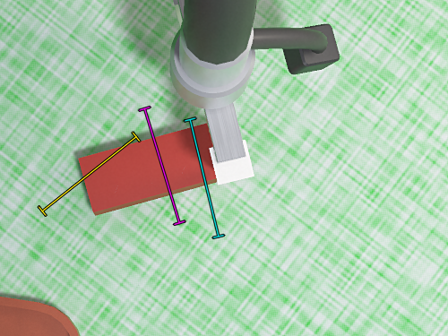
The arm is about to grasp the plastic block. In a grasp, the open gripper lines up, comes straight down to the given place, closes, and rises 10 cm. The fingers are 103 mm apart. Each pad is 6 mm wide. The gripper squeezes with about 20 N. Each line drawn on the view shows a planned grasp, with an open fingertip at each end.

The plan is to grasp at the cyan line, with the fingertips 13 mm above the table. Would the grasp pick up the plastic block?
Yes
